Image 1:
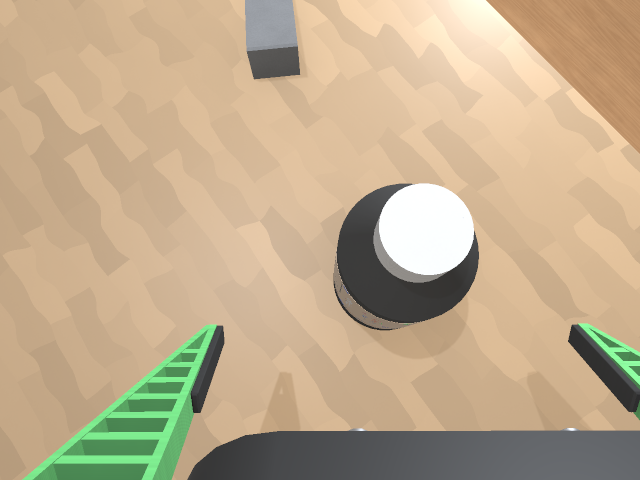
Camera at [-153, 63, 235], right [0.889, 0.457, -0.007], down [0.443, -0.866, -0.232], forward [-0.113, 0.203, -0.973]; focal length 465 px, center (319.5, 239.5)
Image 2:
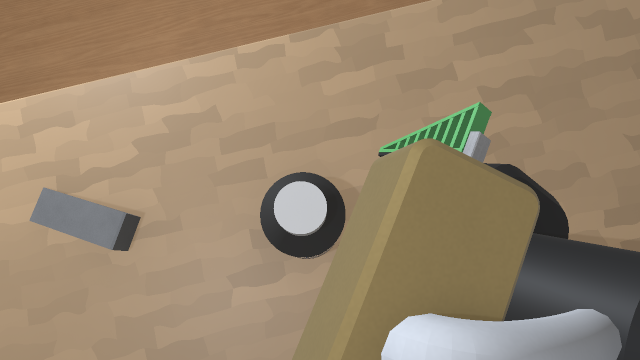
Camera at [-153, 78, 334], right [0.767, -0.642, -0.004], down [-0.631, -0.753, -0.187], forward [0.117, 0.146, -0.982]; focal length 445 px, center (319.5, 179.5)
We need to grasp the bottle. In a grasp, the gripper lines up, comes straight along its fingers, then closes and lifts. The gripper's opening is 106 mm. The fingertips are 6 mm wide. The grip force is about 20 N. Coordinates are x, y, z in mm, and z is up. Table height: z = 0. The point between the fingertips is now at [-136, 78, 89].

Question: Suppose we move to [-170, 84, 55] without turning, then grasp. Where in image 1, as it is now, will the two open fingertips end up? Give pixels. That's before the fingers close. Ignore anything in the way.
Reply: [173, 282] and [445, 281]

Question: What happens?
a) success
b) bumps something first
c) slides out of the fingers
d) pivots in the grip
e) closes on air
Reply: b
